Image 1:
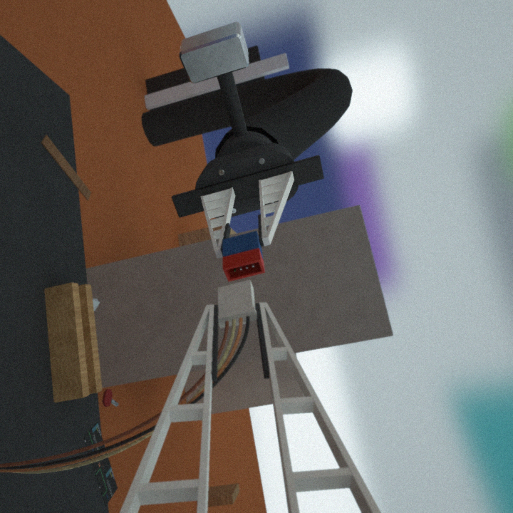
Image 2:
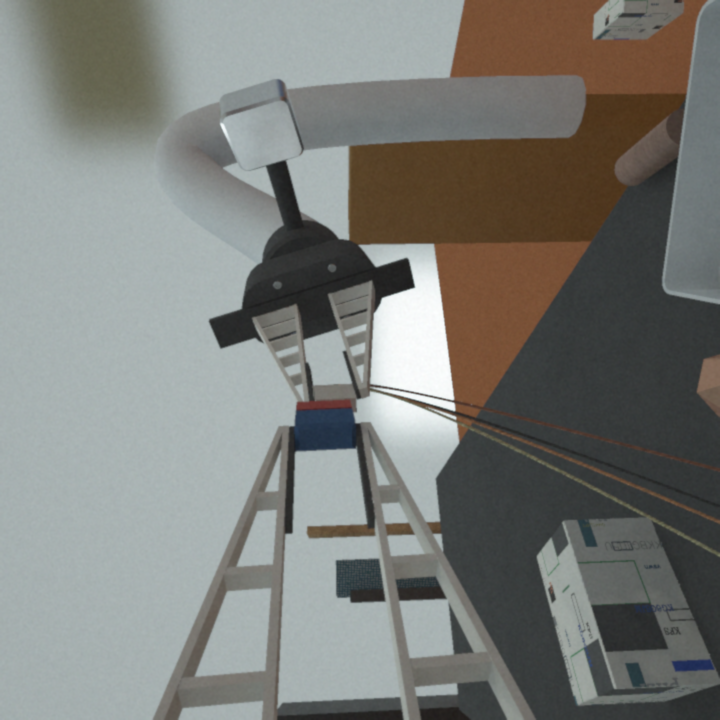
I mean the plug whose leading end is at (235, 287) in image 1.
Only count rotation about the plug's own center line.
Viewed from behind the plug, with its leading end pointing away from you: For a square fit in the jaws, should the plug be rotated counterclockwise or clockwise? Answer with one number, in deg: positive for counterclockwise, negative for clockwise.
-16
